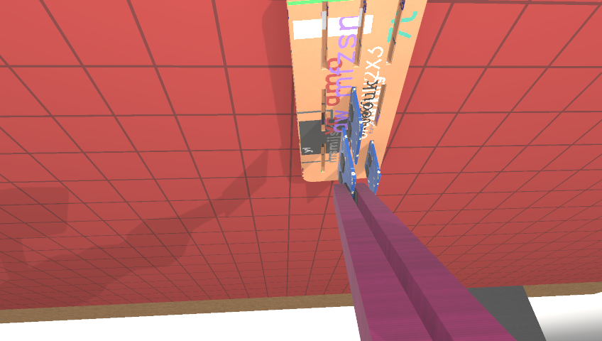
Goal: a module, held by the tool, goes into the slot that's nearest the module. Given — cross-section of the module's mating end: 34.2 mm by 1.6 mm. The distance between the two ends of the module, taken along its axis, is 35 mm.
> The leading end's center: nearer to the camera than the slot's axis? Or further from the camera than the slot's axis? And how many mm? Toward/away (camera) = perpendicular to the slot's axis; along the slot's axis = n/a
Further, 1.3 mm
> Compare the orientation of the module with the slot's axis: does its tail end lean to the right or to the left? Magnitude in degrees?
Right, 1°
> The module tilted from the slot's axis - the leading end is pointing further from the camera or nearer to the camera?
Further
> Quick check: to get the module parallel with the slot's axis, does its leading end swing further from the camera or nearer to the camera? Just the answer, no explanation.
Nearer
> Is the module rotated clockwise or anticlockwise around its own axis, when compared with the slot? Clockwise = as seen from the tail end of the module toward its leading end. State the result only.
Clockwise
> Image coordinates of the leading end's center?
(340, 151)
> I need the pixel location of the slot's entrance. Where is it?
(323, 111)
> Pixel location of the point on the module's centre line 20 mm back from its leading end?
(346, 178)
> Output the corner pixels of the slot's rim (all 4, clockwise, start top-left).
(321, 89), (326, 89), (325, 130), (321, 131)
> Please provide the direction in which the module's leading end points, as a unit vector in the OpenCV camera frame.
[-0.06, -0.75, 0.66]
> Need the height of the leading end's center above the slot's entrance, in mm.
30.0 mm
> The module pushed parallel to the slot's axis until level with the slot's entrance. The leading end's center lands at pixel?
(334, 111)
